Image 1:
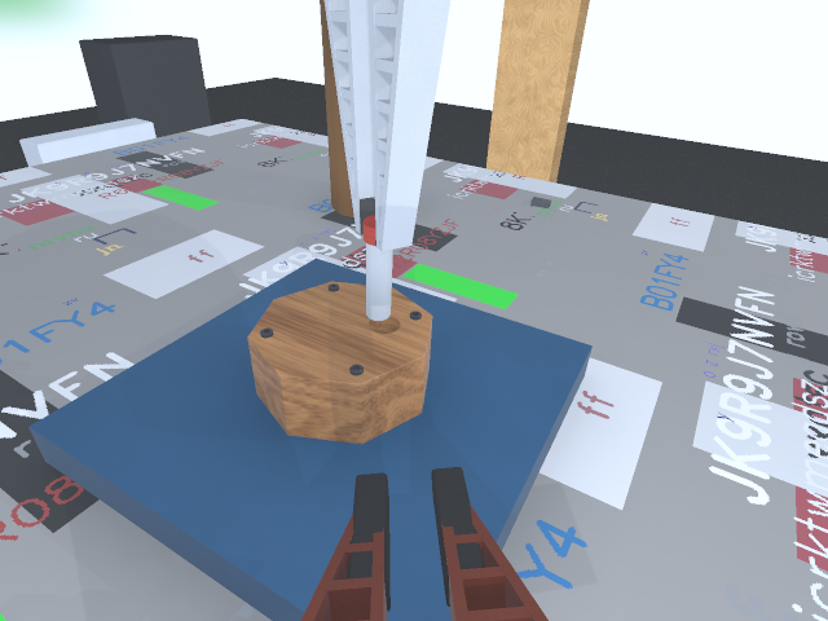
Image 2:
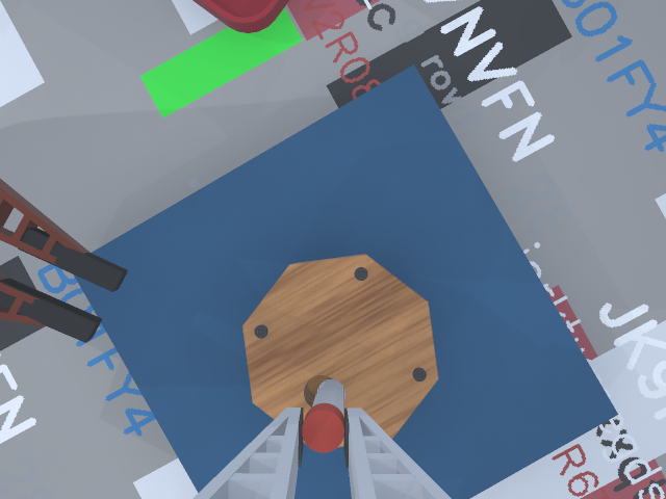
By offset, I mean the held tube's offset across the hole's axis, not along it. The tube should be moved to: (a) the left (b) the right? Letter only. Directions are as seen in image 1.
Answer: b
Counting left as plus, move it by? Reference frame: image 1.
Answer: -2.6 mm
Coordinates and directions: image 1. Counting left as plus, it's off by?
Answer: 2.6 mm
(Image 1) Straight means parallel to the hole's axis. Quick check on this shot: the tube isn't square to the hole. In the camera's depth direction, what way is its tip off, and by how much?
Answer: Away from the camera, 2°
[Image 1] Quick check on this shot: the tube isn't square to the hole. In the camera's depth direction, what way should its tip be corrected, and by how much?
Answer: Toward the camera, 2°
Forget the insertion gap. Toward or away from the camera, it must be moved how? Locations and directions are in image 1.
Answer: Toward the camera
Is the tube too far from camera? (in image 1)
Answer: Yes
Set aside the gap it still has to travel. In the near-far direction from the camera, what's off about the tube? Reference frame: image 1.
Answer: It's too far from the camera.
